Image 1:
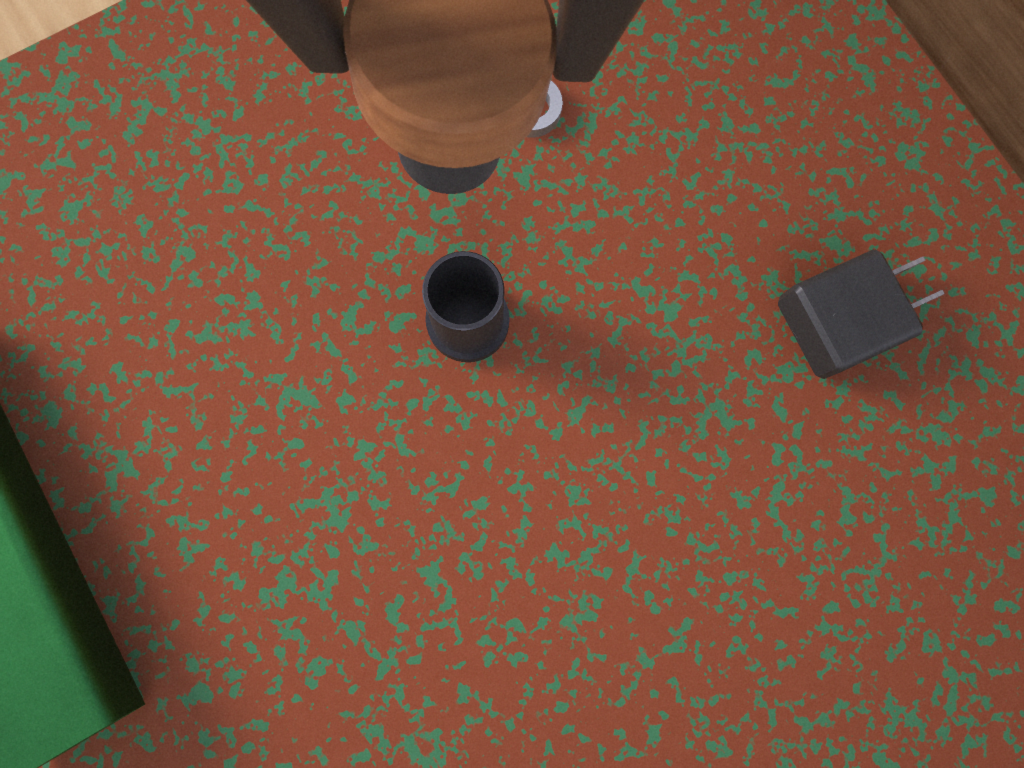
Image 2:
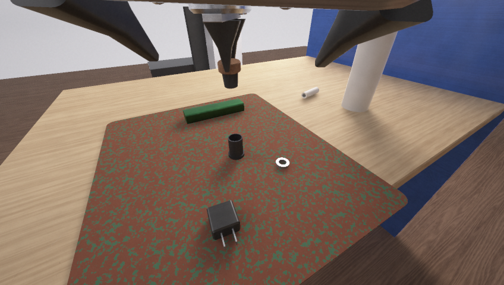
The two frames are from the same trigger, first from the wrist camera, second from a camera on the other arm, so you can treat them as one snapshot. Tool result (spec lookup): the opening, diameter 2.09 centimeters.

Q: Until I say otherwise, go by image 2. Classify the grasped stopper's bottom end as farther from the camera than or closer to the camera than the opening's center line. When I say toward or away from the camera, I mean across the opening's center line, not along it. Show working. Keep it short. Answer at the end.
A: Image 2: tip at (231, 85), opening at (235, 137)
Image 1: tip at (449, 145), opening at (463, 289)
Let g be the gap along the axis, d the offset away from image 2's camera, and s the offset to the right in image 2
s ≈ -0.4 mm
In image 2 it looks 70.6 mm out along the axis: 0.82 g + 0.57 d = 70.6
In image 1 it looks 1.3 mm across the axis (right is positive): -1.0 d - 0.02 s = 1.3
Solving: g = 87.0 mm, d = -1.3 mm
Answer: closer
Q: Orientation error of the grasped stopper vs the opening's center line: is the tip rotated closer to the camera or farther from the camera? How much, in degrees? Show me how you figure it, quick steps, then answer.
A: If it were straight, the grasped stopper would be seen about 71° from end-on
It's seen about 67° from end-on
Its top leans 71 - 67 = 4° closer to the camera, so its tip points farther from the camera
Answer: farther, 4°
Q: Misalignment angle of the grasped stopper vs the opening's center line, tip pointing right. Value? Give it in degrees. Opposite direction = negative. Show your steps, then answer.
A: Tip at (231, 85)
20 mm back along its center line: (229, 71)
If it were straight, that would be at (230, 70)
The difference has a component of 0.3 px left
At about 0.77 px/mm, that's 0.3 / 0.77 = 0.4 mm
Its top leans asin(0.4 / 20) = 1° that way, so its tip points right
Answer: +1
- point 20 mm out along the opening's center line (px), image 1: (460, 267)
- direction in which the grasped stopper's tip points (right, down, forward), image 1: [-0.10, 0.17, 0.98]
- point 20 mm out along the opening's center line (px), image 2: (234, 127)
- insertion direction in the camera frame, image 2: [0.01, 0.82, 0.58]
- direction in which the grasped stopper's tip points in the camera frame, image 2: [0.01, 0.77, 0.64]
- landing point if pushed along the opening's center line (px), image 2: (235, 137)
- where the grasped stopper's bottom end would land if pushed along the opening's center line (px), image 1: (467, 290)
